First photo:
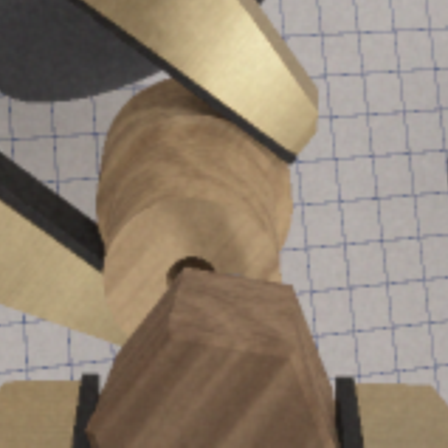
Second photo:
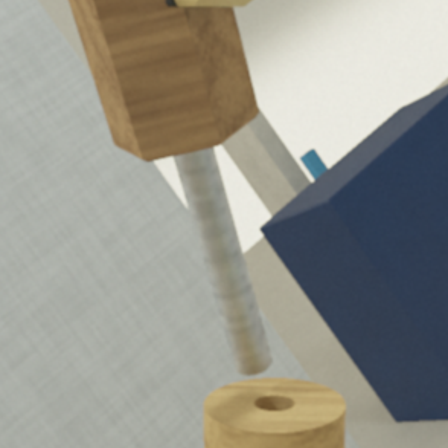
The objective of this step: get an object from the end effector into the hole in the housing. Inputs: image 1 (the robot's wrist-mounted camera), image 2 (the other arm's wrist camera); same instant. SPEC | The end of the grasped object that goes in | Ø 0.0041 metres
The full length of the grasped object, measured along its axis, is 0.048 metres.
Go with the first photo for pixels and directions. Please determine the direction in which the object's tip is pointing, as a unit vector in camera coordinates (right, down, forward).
[0.06, 0.11, 0.99]
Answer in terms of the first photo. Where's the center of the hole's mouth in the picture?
[192, 280]
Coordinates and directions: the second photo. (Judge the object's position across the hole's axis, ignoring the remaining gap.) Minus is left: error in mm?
-2 mm
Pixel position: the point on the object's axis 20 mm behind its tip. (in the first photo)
[227, 348]
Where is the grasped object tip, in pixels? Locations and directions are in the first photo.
[233, 298]
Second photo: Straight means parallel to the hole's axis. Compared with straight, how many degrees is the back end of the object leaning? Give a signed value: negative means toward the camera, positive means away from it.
-12.6°
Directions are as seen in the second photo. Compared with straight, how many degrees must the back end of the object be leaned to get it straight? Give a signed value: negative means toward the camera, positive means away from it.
+12.6°
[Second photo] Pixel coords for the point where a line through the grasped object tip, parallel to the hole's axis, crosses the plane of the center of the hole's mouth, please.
[254, 393]
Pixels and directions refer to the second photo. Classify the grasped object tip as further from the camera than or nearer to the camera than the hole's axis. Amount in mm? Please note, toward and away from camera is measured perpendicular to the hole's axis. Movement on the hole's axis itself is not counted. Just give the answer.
3 mm further
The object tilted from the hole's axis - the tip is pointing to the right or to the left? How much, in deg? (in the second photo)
13.6 degrees right
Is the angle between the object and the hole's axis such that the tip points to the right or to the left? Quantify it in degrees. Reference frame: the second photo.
13.6 degrees right
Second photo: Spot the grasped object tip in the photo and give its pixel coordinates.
[254, 365]
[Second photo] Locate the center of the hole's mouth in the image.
[274, 403]
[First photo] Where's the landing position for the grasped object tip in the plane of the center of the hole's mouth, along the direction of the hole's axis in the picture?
[232, 279]
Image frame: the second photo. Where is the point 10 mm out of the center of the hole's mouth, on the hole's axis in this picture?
[274, 310]
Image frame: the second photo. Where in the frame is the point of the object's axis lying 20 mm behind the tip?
[206, 197]
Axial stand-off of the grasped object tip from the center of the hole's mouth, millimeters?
3 mm
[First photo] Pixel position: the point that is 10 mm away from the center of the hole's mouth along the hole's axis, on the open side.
[190, 342]
